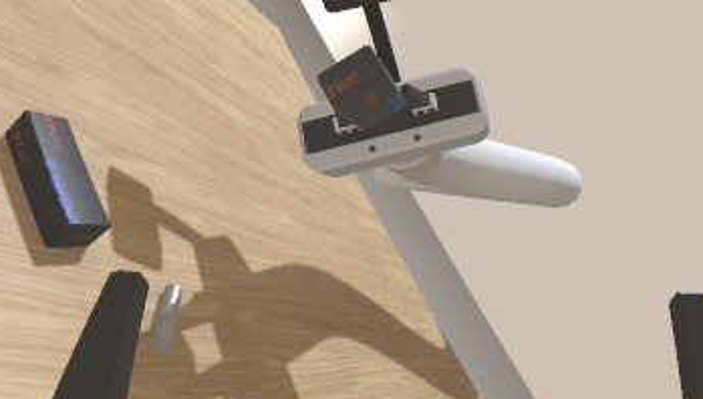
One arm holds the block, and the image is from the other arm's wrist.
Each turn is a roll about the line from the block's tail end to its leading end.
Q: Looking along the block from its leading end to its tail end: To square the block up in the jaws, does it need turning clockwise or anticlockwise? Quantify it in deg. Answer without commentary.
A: Clockwise, 17.5 degrees
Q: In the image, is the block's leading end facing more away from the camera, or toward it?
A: Toward
